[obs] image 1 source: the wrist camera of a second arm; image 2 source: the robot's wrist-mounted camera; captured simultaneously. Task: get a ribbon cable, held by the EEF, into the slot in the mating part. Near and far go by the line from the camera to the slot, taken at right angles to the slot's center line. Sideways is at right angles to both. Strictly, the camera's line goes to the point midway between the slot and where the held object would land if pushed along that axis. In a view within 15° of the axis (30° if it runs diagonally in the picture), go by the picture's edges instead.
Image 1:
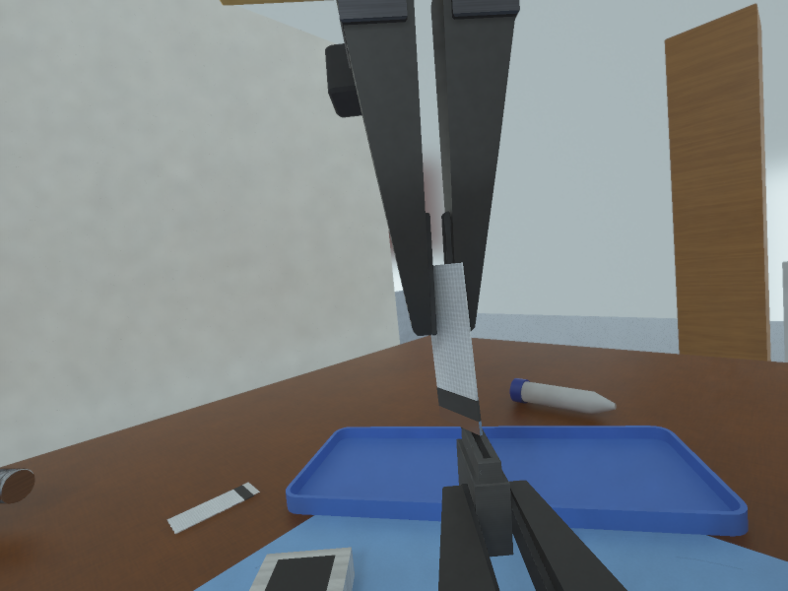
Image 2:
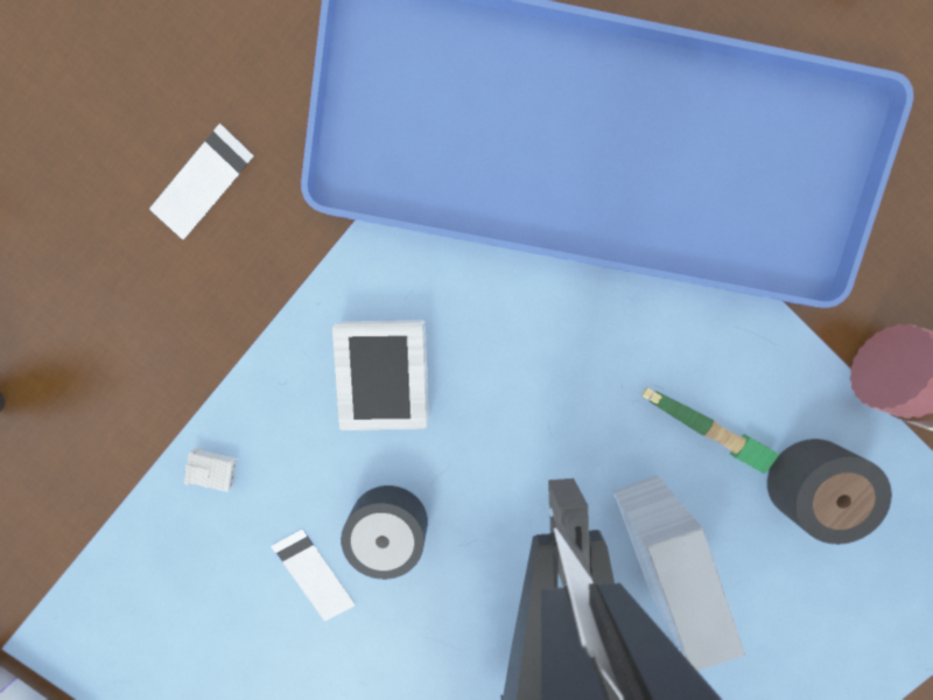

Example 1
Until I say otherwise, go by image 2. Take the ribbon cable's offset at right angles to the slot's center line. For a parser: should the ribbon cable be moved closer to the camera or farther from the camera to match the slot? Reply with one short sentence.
It should be moved farther from the camera.

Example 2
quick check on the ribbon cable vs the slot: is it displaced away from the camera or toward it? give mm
toward the camera, 9.2 mm

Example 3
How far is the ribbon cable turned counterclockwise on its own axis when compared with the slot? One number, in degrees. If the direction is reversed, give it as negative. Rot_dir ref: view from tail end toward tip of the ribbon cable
30

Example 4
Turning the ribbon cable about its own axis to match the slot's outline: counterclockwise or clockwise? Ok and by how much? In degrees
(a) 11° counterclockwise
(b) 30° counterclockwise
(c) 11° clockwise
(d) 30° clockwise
d

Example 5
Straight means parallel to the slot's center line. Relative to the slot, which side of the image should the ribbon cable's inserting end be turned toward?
Left

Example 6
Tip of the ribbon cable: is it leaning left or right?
Right.

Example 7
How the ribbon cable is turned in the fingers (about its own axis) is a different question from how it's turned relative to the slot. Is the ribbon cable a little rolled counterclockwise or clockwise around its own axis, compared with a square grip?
counterclockwise

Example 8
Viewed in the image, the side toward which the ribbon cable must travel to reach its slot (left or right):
Right

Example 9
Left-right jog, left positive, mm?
-0.8 mm
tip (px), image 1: (460, 425)
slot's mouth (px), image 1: (479, 440)
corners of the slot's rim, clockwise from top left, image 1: (468, 426), (474, 426), (491, 457), (484, 457)
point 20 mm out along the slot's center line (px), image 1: (475, 369)
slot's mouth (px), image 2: (579, 556)
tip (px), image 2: (566, 533)
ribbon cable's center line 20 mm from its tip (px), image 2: (580, 579)
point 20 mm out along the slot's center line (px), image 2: (599, 605)
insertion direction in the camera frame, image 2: [-0.03, -0.17, 0.98]
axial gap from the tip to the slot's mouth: 1.0 mm
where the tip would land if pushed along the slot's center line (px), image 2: (566, 531)
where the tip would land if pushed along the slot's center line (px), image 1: (460, 429)
